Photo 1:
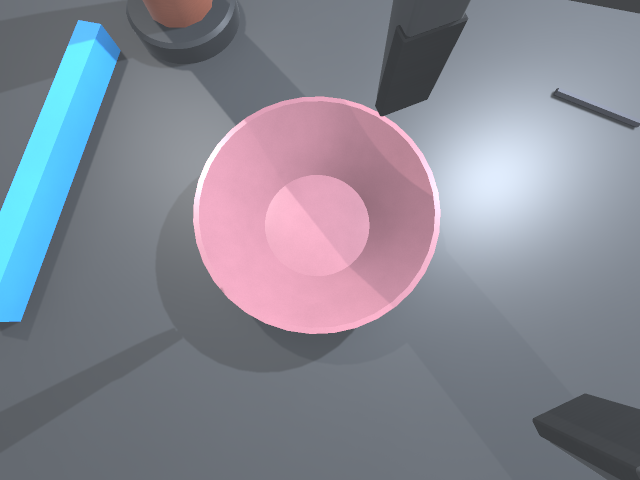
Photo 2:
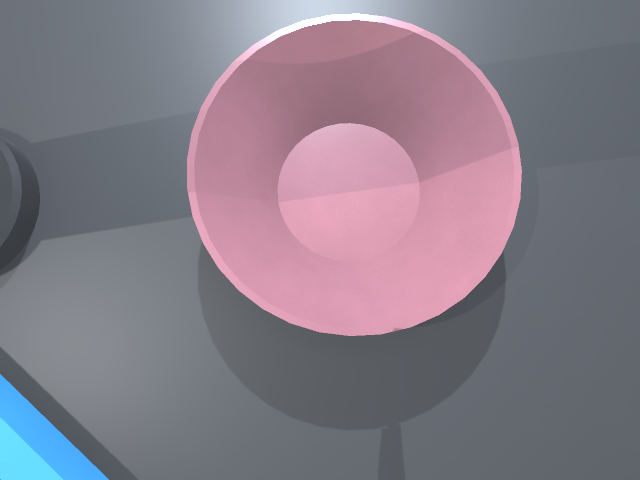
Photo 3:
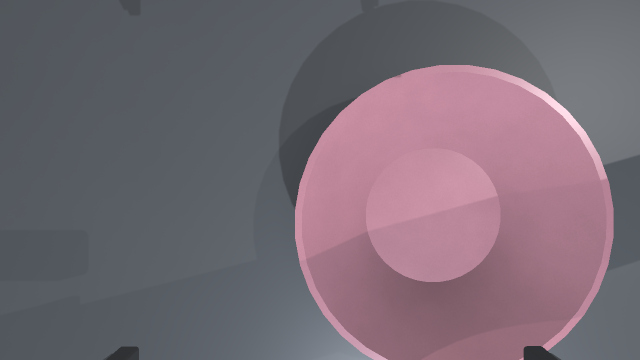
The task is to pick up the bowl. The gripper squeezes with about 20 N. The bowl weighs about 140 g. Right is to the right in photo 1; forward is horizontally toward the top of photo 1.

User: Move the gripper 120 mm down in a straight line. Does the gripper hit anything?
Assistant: No
